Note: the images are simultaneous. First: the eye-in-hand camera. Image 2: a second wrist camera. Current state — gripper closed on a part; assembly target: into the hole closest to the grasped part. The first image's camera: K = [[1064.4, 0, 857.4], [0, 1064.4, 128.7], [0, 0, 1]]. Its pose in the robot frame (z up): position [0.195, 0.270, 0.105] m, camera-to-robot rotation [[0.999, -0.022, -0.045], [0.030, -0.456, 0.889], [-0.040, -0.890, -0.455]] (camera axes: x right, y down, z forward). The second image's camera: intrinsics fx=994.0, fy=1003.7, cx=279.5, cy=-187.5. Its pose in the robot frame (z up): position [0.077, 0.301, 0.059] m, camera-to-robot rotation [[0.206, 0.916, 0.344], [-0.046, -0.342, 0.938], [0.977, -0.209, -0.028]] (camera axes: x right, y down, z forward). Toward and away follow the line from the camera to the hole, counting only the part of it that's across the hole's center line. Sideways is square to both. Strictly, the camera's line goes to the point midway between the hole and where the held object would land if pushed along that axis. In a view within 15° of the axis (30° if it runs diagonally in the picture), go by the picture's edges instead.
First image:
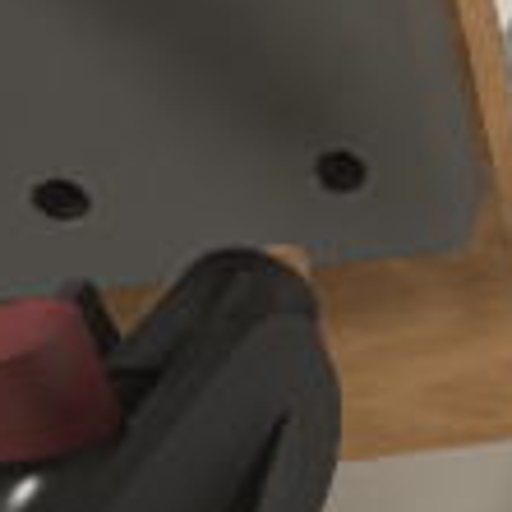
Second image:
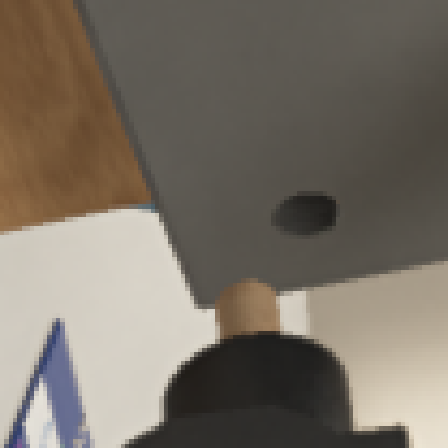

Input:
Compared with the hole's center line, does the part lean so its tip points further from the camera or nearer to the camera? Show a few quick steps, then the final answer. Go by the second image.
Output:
If it were straight, the part would be seen about 56° from end-on
It's seen about 49° from end-on
Its tail end leans 56 - 49 = 7° nearer to the camera, so its tip points further from the camera
=> Further

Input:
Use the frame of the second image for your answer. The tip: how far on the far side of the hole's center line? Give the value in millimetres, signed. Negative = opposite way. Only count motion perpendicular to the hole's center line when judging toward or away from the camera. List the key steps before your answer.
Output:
The second image: tip at (246, 302), hole at (307, 216)
The first image: tip at (287, 262), hole at (339, 173)
Let g be the gap along the axis, d the offset away from the second image's camera, and s the offset to the right in the second image
s ≈ -5.2 mm
In the second image it looks 5.2 mm out along the axis: 0.79 g + 0.61 d + 0.02 s = 5.2
In the first image it looks -0.1 mm across the axis (right is positive): 0.87 d - 0.5 s = -0.1
Solving: g = 9.1 mm, d = -3.1 mm
=> -3.1

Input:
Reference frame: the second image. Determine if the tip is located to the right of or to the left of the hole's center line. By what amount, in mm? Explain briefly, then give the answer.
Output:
Tip at (246, 302), hole at (307, 216)
Gap along the axis ≈ 9.0 mm
Pushed straight in, it lands at (240, 197)
Its miss has a component of 64.7 px to the left
Scale that way ≈ 12.38 px/mm
Offset = 64.7 / 12.38 = 5.2 mm
=> 5.2 mm left

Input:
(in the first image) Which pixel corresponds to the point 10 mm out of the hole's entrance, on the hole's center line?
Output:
(311, 222)

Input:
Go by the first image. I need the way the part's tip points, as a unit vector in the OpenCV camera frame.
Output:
[-0.03, -0.40, 0.91]

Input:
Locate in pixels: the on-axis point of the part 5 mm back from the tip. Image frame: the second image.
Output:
(252, 365)

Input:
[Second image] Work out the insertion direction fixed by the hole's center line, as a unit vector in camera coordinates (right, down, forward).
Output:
[-0.08, -0.50, 0.86]

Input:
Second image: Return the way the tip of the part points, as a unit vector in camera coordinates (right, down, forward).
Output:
[-0.11, -0.39, 0.92]

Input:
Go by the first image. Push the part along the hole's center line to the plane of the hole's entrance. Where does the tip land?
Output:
(314, 215)
